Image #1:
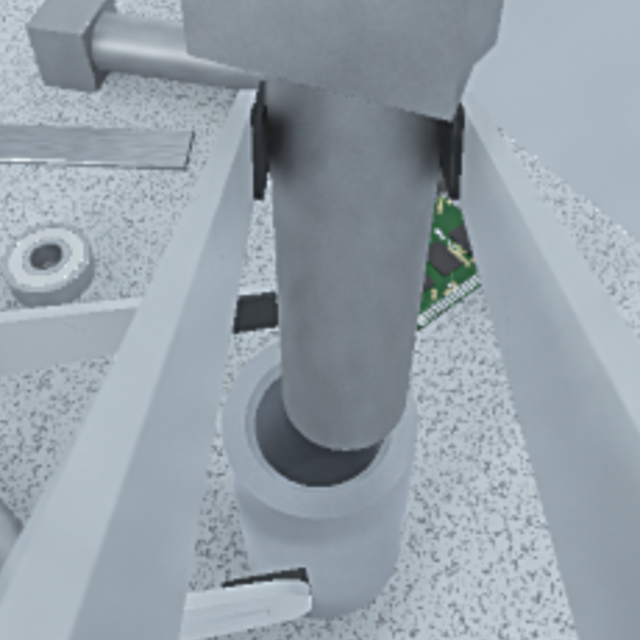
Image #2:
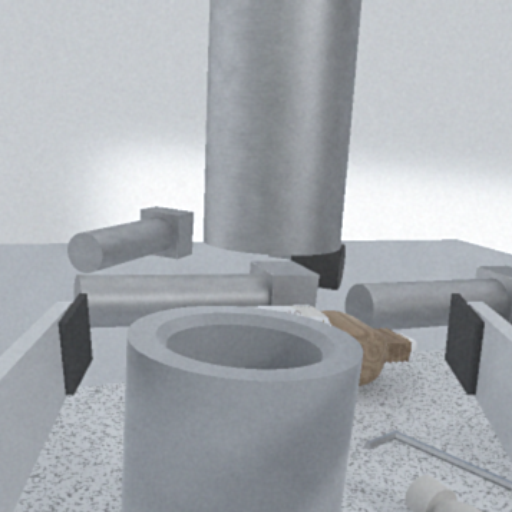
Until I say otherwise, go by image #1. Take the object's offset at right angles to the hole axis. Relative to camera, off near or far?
Near
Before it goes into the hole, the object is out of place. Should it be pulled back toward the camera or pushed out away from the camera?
Pushed out
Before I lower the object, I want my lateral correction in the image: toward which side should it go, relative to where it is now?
The left.
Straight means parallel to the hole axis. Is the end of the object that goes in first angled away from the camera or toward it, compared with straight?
toward
